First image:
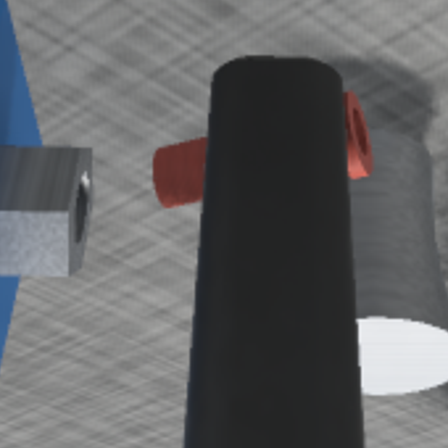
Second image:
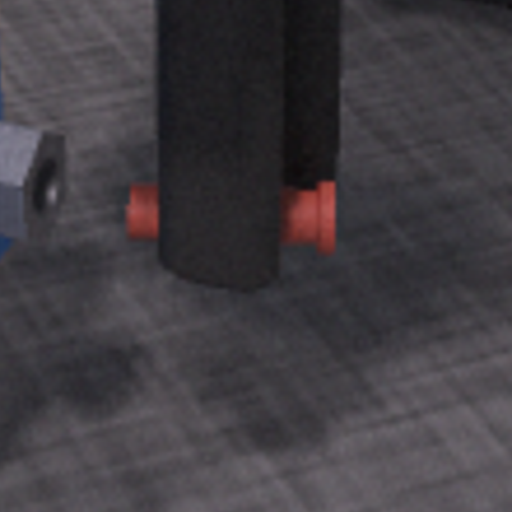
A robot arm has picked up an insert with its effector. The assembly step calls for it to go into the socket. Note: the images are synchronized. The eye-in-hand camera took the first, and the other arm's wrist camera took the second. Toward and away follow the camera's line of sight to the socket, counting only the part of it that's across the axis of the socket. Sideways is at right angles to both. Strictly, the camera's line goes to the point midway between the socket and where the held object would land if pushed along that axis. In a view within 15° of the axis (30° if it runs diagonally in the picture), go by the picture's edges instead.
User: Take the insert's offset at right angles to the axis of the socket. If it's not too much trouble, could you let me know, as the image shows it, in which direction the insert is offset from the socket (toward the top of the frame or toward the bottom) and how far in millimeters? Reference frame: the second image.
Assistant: Toward the bottom of the frame, 0.9 mm
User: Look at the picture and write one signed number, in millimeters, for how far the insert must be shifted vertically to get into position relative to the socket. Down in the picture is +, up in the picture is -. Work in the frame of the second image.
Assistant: -0.9 mm
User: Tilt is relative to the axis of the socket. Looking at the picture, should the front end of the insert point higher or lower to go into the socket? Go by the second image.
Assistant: higher
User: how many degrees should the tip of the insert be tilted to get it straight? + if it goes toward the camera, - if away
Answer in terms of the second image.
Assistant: -19°
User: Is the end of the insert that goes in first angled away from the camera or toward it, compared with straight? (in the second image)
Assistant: toward
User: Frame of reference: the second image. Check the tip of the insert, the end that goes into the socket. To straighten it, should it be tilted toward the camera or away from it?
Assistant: Away from it
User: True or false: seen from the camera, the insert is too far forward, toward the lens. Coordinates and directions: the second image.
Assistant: False
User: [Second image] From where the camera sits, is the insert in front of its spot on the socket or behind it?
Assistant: behind
